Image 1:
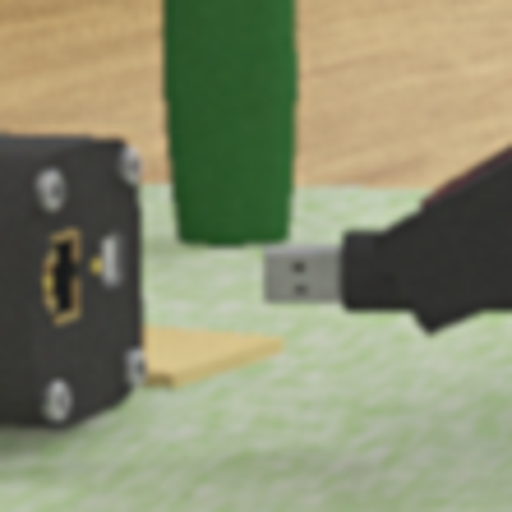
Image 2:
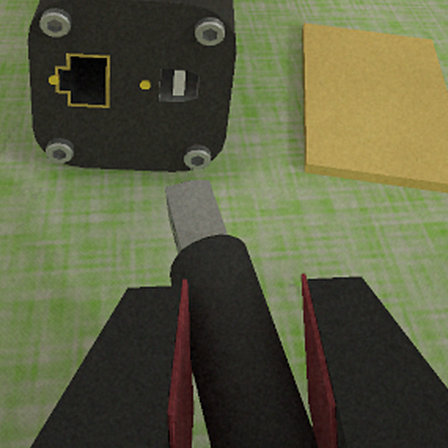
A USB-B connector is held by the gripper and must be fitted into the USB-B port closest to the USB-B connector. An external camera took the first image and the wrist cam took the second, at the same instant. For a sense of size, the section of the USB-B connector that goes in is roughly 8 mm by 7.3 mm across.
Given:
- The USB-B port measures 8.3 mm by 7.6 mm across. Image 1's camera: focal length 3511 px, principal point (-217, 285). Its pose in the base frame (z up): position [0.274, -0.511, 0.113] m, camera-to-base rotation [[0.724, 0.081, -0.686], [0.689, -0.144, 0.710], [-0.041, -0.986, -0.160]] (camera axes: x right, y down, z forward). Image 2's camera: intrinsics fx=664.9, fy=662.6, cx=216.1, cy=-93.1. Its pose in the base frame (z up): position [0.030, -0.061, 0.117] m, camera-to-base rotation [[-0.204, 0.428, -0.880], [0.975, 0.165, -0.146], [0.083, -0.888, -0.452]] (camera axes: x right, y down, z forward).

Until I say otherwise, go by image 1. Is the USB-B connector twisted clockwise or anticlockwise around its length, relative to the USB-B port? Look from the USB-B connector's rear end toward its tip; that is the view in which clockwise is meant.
Anticlockwise
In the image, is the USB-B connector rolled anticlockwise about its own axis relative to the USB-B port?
Yes
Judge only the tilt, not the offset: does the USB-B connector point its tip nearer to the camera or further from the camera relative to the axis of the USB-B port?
Nearer
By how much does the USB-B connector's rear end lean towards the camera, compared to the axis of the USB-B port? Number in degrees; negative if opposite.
-15
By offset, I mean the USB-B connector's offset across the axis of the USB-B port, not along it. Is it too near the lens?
No
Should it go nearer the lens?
Yes
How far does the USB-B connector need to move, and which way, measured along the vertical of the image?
0.8 mm toward the top
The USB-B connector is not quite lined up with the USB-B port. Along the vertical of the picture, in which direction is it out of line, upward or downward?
Downward
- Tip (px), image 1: (265, 271)
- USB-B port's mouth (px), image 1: (114, 259)
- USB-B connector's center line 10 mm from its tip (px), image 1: (330, 271)
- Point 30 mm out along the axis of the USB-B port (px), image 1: (292, 267)
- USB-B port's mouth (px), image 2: (179, 86)
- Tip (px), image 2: (188, 196)
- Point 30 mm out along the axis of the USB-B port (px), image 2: (172, 219)
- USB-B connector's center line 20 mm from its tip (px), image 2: (224, 314)
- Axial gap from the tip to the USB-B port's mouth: 24.6 mm
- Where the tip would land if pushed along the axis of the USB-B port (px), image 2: (191, 91)
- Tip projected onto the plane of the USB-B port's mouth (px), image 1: (121, 264)
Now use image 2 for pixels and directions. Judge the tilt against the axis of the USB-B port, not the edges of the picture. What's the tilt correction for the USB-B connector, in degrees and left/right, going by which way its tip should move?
16° right
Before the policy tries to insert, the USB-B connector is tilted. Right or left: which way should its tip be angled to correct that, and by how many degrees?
Right, 16 degrees
